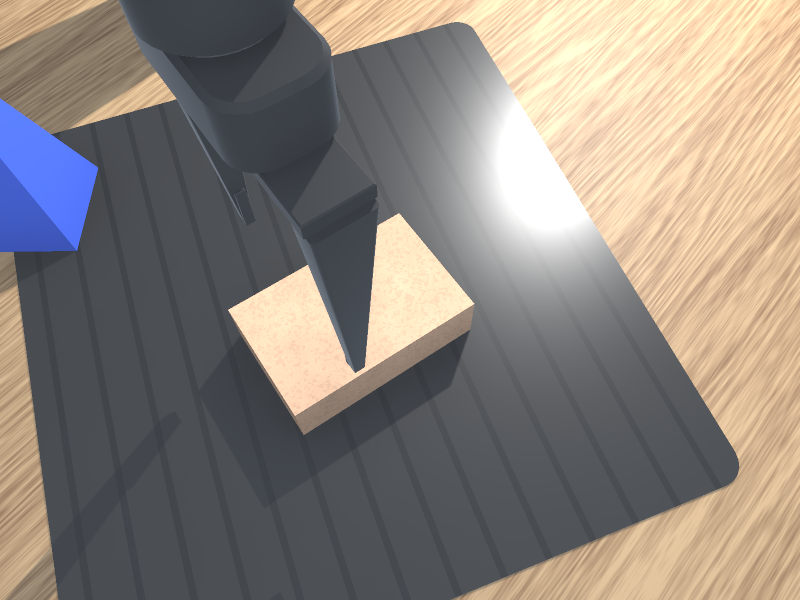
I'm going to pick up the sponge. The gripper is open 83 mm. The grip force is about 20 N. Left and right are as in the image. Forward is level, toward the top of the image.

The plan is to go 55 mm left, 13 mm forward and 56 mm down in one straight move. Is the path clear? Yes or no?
No
